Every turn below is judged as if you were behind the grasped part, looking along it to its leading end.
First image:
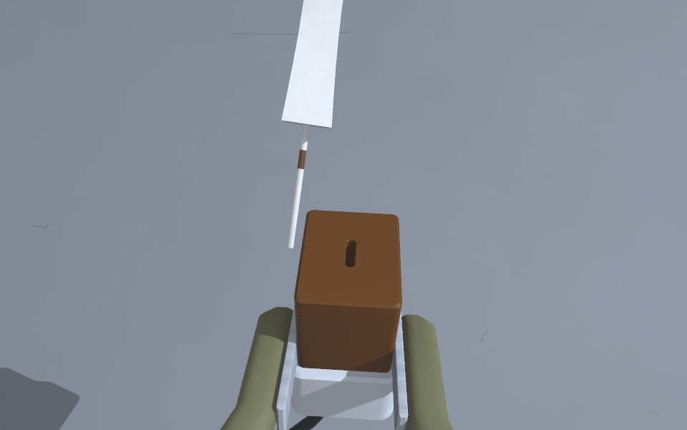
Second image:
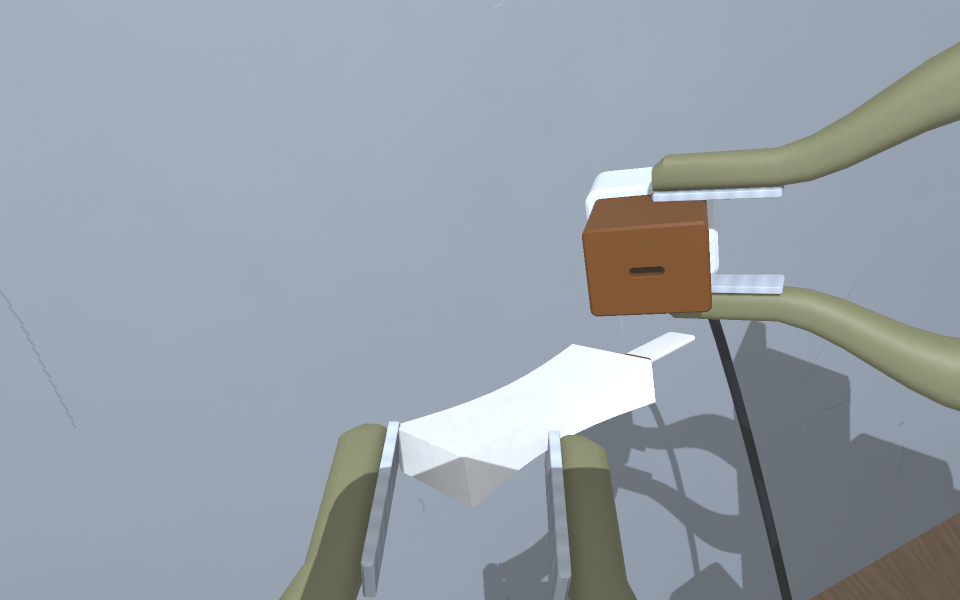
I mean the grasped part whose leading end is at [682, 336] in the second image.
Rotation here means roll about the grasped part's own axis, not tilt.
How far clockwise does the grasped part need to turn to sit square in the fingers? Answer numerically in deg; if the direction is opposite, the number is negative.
+18

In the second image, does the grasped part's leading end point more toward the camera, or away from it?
away

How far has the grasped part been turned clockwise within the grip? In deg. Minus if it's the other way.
-18
